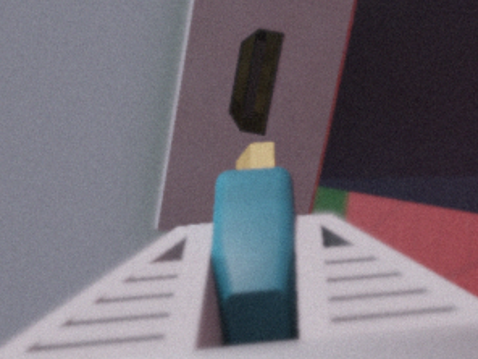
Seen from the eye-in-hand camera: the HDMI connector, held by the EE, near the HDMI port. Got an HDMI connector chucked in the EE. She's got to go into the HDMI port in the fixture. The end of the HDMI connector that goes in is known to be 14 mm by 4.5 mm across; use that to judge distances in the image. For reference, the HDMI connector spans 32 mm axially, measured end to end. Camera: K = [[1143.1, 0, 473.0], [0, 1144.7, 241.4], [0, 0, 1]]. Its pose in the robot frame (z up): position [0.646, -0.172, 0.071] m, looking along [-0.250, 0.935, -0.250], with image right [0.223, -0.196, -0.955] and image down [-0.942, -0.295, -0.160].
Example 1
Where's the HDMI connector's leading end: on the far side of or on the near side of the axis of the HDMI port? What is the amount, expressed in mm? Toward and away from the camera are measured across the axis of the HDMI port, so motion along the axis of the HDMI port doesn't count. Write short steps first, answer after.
Tip at [260, 195], HDMI port at [254, 81]
Gap along the axis ≈ 25.9 mm
Pushed straight in, it lands at [260, 128]
Its miss has a component of 46.7 px to the far side
Scale that way ≈ 6.9 px/mm
Offset = 46.7 / 6.9 = 6.8 mm
Answer: 6.8 mm to the far side
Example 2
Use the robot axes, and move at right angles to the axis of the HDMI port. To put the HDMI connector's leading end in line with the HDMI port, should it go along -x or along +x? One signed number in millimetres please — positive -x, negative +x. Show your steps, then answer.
Move right ≈ -0.8 mm, along [0.17, -0.02, -0.99]
Move to the far side ≈ -6.8 mm, along [-0.98, 0.12, -0.17]
x: -0.8 × 0.17 + -6.8 × -0.98 = 6.5 mm
Answer: -6.5
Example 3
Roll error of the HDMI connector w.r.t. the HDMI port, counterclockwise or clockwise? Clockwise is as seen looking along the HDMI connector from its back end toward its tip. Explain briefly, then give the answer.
Across its tip, its midline runs from [241, 197] to [279, 194]
Matched to the HDMI port, that would run from [241, 192] to [278, 198]
So it's rolled about 16° counterclockwise
Answer: Counterclockwise
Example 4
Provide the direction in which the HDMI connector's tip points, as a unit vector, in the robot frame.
[0.20, 0.98, 0.01]
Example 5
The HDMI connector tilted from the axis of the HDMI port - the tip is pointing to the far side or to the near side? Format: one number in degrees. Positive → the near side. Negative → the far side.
5
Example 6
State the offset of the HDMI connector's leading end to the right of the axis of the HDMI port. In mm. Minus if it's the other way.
0.8
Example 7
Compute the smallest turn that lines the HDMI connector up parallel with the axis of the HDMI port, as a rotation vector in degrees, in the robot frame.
[-1, 0, 5]
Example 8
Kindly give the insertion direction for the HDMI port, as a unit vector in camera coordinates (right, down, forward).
[-0.17, -0.40, 0.90]
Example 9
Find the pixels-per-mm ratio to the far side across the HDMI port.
7.0
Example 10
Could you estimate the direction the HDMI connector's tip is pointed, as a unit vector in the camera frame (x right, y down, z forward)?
[-0.16, -0.48, 0.86]
